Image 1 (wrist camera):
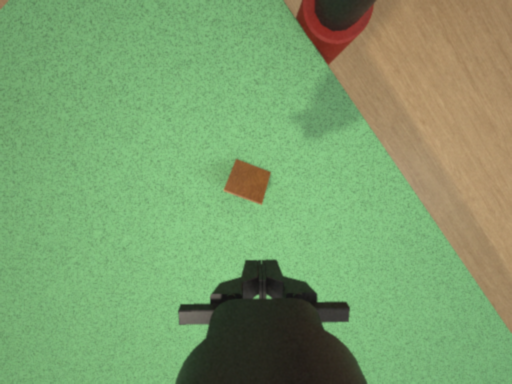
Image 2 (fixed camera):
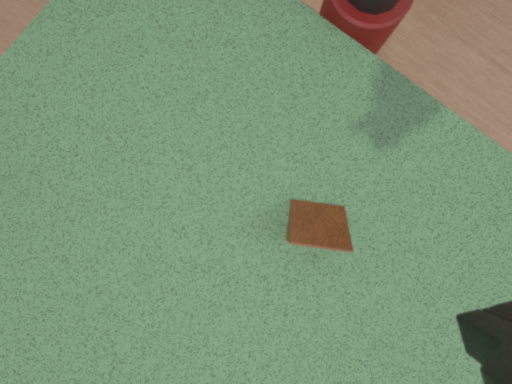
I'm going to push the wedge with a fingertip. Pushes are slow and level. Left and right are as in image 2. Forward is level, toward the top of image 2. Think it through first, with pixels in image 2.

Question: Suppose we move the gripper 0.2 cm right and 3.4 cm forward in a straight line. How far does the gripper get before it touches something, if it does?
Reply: Path of the gripper's tip: (493, 326) to (494, 225)
Height above the table: 20.6 cm to 20.6 cm
Nothing is in the way.
Answer: All the way
